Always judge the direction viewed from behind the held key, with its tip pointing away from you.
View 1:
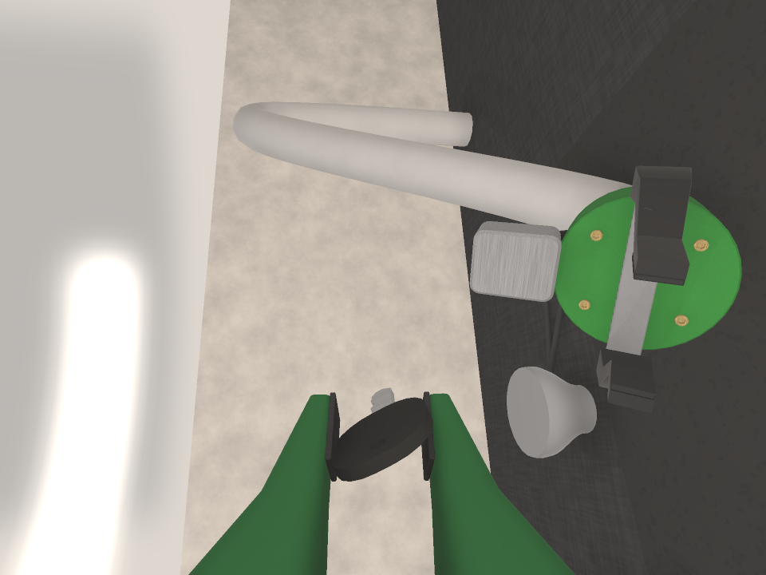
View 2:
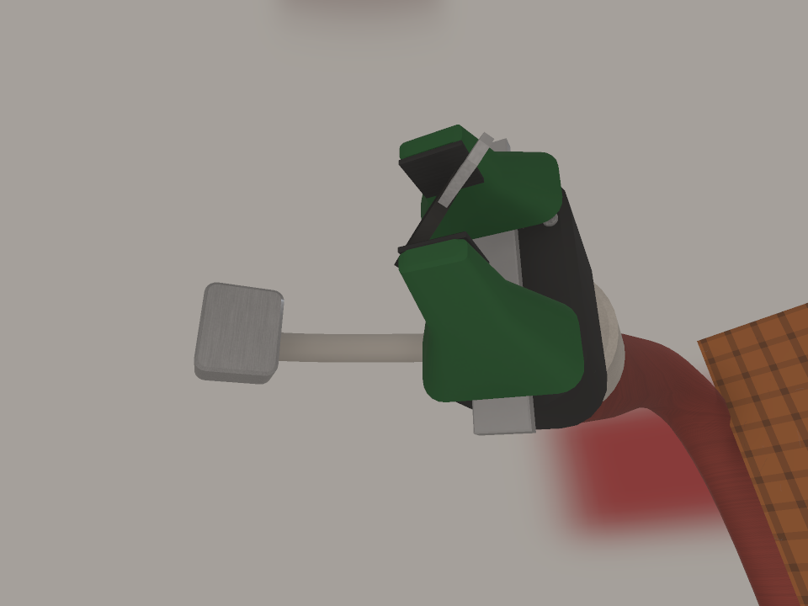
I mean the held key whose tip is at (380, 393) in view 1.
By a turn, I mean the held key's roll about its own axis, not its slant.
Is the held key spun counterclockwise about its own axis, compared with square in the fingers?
yes
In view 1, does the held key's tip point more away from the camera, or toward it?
away
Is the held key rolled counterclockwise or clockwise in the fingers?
counterclockwise
